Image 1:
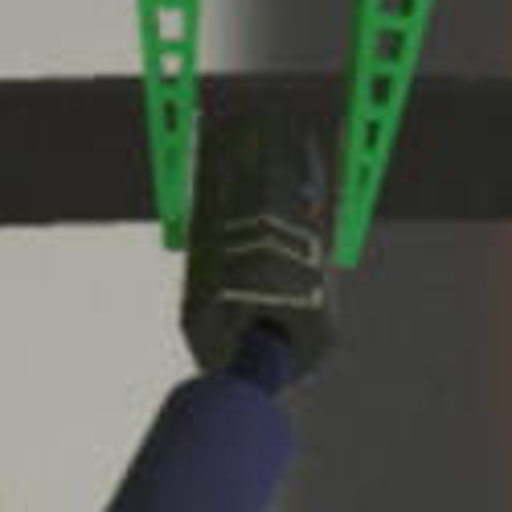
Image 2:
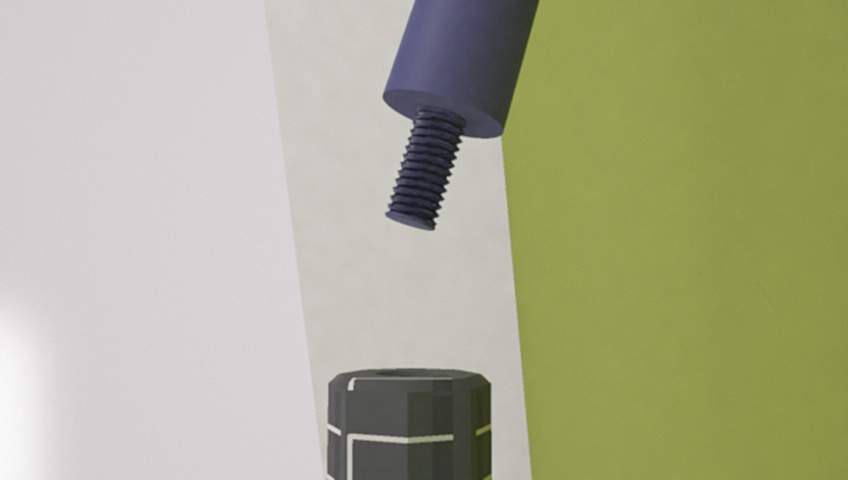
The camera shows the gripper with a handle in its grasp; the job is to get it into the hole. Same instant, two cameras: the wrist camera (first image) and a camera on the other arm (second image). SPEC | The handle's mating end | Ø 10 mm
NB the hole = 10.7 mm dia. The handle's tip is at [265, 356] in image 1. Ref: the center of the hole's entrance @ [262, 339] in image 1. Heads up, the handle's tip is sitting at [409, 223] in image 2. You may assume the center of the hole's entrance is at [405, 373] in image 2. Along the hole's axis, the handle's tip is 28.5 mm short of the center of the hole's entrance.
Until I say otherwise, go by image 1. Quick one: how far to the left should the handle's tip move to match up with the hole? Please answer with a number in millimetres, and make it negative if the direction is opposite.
0.5
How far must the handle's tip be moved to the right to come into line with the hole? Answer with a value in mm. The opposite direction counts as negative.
-0.5
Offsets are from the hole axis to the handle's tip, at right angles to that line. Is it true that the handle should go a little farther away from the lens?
Yes
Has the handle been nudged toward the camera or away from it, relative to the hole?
Toward it
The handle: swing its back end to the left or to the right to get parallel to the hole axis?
Right
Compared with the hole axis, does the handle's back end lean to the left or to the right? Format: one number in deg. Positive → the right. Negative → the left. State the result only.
-17
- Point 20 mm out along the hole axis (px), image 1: [262, 403]
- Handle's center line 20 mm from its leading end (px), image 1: [229, 427]
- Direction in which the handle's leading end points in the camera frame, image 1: [0.37, -0.65, 0.66]
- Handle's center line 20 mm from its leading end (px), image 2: [441, 120]
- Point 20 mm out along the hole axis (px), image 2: [405, 274]
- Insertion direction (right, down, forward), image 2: [0.00, 1.00, -0.10]
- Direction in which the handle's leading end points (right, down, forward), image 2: [-0.29, 0.95, -0.11]
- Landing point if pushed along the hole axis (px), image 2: [409, 382]
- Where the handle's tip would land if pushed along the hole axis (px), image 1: [265, 265]
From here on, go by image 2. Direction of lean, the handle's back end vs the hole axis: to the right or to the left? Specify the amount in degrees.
17 deg right
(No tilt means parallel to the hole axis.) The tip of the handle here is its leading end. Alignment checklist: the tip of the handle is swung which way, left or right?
left
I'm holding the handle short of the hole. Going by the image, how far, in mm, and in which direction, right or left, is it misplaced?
0.7 mm, right
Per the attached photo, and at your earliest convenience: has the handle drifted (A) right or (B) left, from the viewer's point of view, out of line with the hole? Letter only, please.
A
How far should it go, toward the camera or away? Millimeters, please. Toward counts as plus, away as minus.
-18.2 mm
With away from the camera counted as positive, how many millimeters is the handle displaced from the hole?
-18.2 mm
